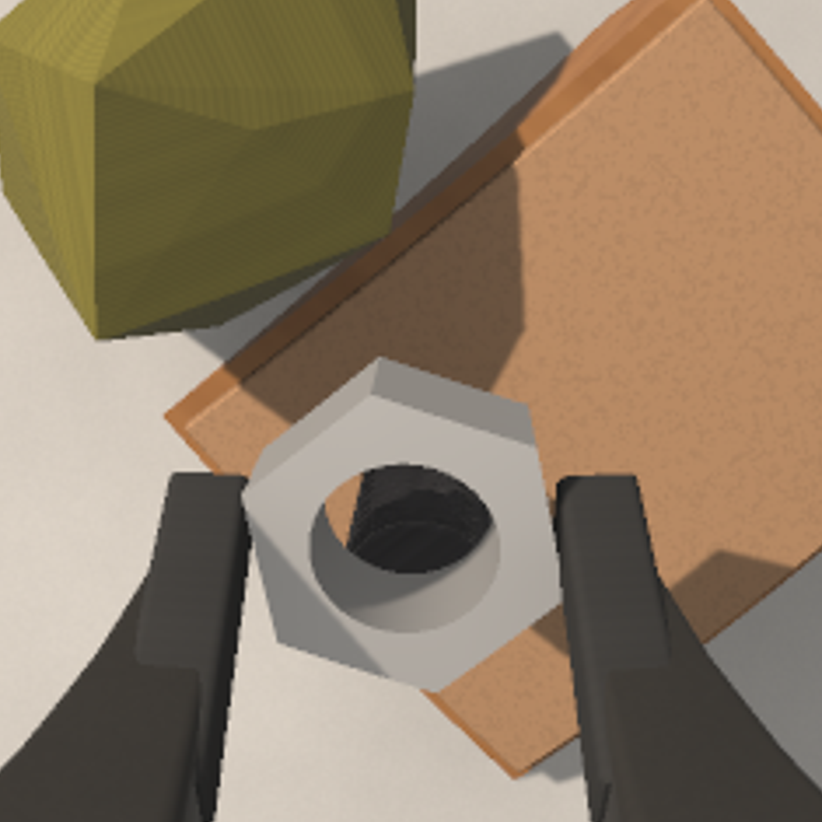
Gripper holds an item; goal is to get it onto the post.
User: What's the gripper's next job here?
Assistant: Move the item 1.5 mm to the right and 10.9 mm away from the viewer. Then push it straight on.

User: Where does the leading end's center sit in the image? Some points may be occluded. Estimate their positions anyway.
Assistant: (409, 498)

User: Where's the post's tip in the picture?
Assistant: (417, 593)

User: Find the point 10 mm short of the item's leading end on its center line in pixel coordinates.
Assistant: (405, 535)

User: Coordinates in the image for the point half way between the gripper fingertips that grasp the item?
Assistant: (403, 504)

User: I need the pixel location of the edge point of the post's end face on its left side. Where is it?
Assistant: (344, 587)

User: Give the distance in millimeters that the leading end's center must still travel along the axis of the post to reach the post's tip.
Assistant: 1.3 mm

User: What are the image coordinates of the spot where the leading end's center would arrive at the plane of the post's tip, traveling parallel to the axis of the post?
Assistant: (410, 493)

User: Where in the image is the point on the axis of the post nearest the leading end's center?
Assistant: (417, 598)

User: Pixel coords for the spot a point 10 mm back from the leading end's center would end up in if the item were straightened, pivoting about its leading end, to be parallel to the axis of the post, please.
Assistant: (405, 535)
